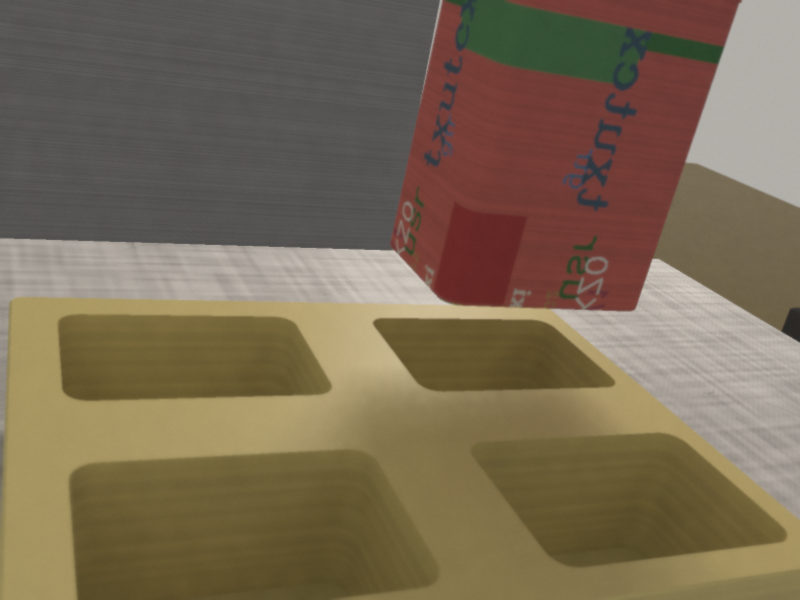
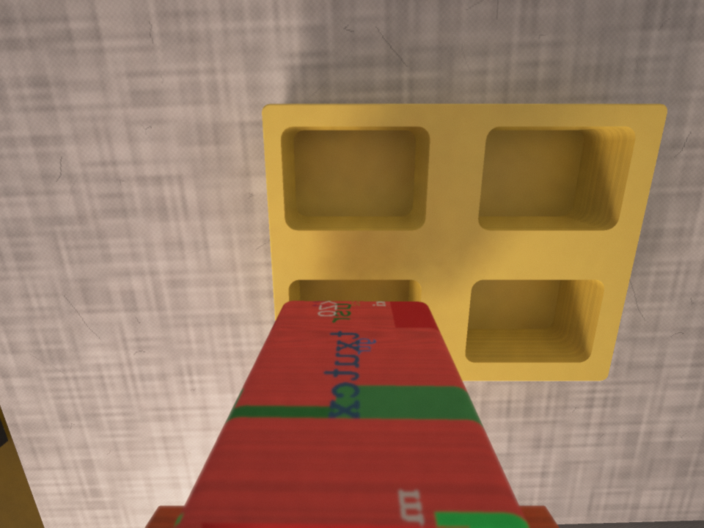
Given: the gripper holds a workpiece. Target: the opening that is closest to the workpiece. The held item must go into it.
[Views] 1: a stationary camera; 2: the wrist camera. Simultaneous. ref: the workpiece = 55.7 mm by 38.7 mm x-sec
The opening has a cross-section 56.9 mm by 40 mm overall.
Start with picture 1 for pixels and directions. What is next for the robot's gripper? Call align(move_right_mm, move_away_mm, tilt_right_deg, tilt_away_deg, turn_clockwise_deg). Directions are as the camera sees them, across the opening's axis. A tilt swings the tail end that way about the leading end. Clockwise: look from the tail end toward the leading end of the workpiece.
align(0.1, -0.2, -1, 0, 0)
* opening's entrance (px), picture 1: (492, 351)
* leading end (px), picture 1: (510, 276)
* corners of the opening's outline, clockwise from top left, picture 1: (367, 317), (545, 319), (623, 387), (424, 392)
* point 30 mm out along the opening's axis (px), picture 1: (519, 245)
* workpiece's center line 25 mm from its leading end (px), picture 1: (536, 183)
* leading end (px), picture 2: (355, 347)
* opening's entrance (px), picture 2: (354, 322)
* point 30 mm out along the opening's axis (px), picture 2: (355, 358)
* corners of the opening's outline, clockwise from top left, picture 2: (287, 279), (422, 279), (417, 362), (292, 362)
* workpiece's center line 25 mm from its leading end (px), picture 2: (354, 385)
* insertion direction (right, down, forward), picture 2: [0.00, -0.29, 0.96]
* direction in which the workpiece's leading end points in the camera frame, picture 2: [0.02, -0.28, 0.96]
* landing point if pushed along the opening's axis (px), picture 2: (354, 323)
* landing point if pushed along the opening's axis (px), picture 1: (492, 351)
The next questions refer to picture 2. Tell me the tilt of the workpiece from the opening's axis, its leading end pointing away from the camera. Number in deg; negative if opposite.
1
